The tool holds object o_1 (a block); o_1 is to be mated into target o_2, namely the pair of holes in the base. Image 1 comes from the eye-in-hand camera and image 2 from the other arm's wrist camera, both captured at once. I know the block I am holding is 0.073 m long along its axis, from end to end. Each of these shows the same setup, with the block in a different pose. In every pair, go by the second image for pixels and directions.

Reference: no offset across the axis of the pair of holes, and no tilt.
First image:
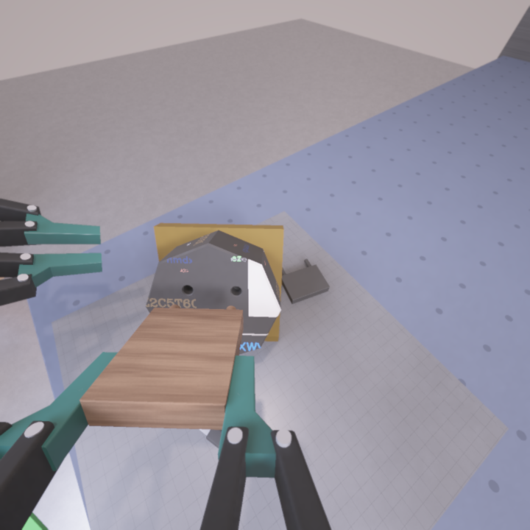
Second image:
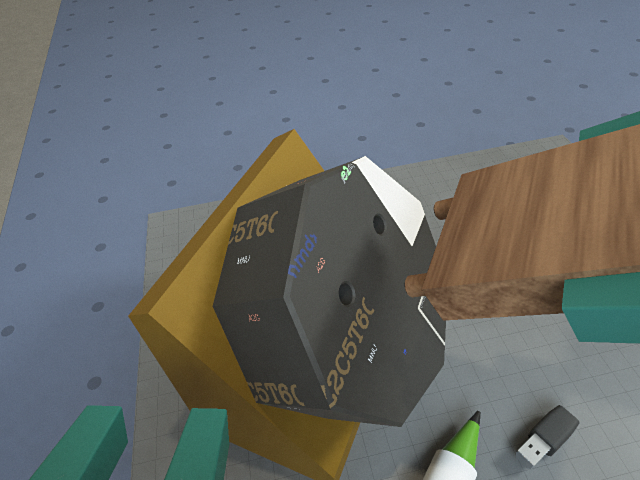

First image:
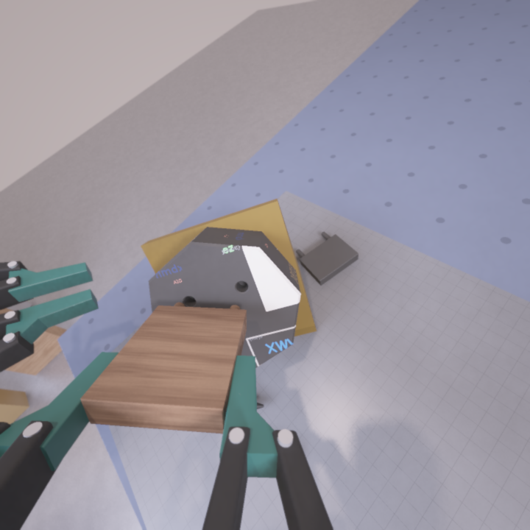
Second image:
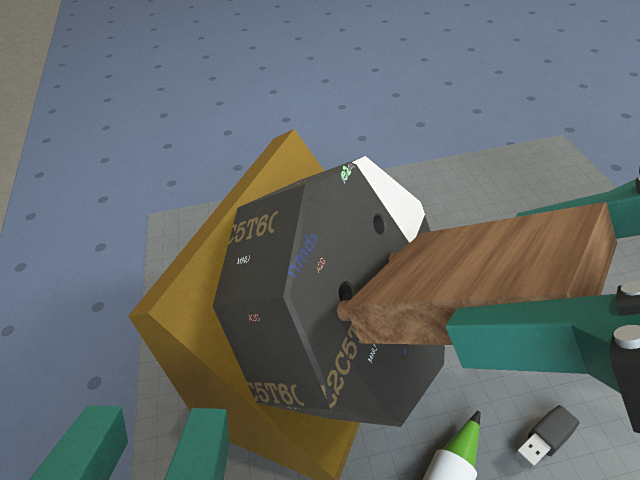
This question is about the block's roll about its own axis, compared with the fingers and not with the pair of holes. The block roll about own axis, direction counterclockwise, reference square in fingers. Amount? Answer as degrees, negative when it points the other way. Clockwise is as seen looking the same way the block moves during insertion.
0
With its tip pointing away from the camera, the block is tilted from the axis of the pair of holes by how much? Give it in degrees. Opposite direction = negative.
1
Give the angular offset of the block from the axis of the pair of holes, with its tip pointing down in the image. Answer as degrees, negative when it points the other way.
-2
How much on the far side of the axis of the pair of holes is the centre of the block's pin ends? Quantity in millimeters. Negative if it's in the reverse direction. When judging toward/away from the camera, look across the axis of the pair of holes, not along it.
-1.4
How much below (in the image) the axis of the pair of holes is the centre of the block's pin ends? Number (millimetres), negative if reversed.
10.1
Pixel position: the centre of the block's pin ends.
(369, 284)
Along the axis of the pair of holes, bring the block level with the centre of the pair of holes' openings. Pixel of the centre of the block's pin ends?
(366, 285)
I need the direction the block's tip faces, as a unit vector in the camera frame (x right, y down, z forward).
[-0.72, 0.14, 0.68]

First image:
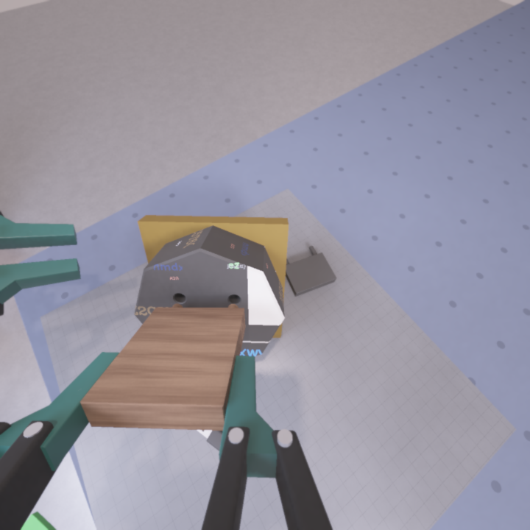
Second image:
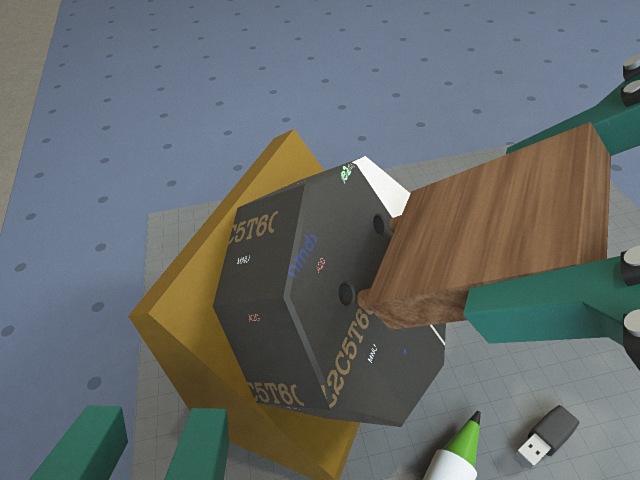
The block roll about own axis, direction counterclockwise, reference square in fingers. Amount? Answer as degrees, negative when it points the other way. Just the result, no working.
2
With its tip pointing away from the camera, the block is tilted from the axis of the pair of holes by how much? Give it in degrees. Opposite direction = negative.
5
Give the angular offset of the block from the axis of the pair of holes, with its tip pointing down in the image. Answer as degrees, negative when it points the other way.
4
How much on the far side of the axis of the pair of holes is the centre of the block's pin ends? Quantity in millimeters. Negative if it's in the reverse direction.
1.9
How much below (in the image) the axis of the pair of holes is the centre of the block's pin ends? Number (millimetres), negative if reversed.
2.4
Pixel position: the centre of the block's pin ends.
(379, 261)
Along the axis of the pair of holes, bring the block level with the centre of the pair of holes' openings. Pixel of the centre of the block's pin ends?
(368, 263)
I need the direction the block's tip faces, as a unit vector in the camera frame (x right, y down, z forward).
[-0.65, 0.23, 0.72]

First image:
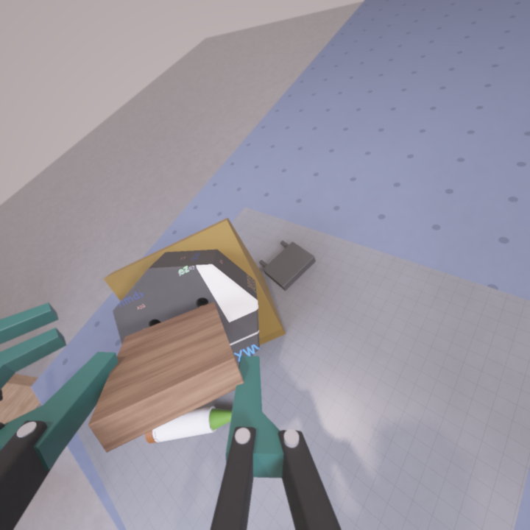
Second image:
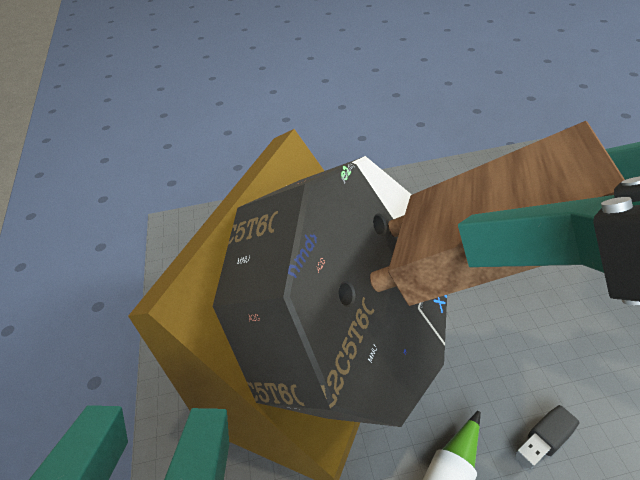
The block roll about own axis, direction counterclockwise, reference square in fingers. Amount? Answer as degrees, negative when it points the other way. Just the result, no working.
17
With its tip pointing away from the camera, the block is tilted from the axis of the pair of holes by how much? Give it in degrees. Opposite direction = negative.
-12
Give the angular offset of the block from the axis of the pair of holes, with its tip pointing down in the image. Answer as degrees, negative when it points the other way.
9
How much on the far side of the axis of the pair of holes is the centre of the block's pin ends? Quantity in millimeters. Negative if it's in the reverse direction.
0.1
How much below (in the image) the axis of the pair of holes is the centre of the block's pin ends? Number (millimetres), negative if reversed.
0.0
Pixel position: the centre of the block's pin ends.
(383, 253)
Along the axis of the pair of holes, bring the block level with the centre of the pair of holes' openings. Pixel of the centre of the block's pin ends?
(364, 257)
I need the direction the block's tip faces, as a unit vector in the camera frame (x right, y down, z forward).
[-0.81, 0.34, 0.48]

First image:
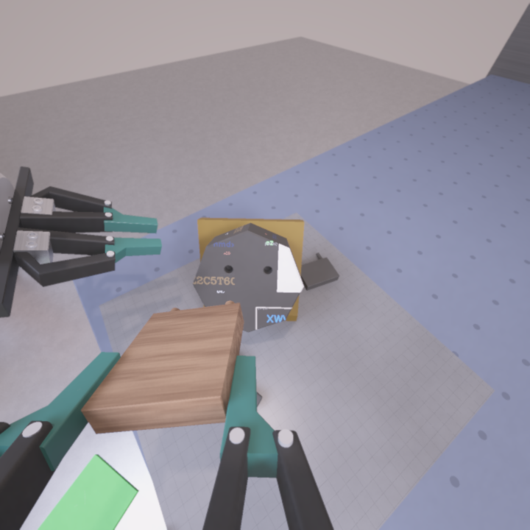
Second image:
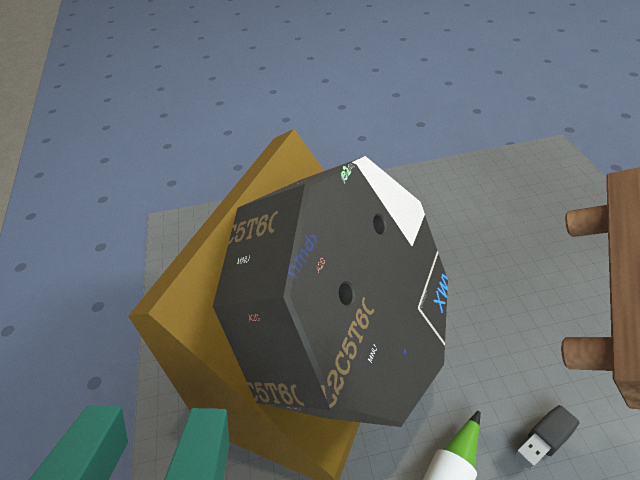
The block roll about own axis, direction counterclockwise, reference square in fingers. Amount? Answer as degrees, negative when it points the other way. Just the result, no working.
10
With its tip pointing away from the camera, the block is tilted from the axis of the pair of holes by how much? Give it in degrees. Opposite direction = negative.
-2
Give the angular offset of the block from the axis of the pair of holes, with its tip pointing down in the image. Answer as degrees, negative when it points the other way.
-2
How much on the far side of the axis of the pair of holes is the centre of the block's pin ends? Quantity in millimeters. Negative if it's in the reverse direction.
-17.2
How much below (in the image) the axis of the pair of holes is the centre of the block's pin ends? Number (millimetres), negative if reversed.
15.4
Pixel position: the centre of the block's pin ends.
(566, 283)
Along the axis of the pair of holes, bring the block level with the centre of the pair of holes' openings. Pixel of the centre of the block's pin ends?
(340, 305)
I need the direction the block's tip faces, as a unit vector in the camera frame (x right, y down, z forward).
[-0.76, 0.14, 0.64]
